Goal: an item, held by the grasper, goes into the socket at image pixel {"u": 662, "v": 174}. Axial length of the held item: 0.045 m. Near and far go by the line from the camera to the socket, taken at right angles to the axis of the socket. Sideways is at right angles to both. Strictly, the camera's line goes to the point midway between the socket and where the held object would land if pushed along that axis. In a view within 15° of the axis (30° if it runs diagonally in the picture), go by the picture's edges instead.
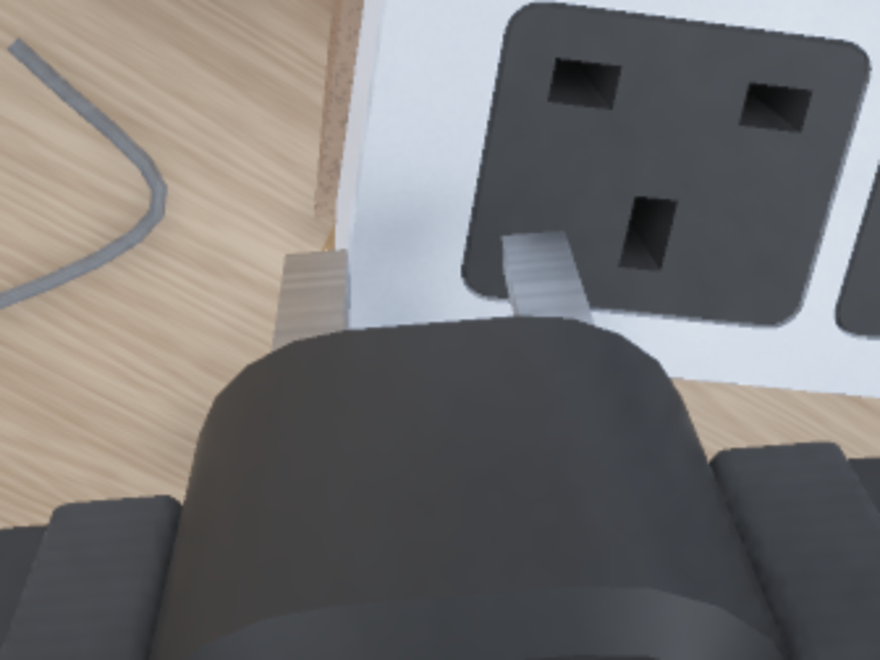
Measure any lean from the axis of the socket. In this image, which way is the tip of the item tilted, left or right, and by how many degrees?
Right, 4 degrees
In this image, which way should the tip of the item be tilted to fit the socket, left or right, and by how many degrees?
Left, 4 degrees
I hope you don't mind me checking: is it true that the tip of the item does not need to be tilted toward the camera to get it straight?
Yes
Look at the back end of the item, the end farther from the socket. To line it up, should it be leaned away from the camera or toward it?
Toward it
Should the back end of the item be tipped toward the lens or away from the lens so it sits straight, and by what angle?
Toward the lens, 6°
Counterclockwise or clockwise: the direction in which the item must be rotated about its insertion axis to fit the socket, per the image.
clockwise
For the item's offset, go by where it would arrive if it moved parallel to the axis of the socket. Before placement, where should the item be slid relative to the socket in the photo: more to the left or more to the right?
It should be slid more to the right.
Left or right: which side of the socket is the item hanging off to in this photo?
left
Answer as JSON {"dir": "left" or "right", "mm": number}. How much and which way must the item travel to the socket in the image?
{"dir": "right", "mm": 30}
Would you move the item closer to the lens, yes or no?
Yes
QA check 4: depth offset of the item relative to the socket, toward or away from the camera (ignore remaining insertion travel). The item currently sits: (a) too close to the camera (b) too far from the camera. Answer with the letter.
b
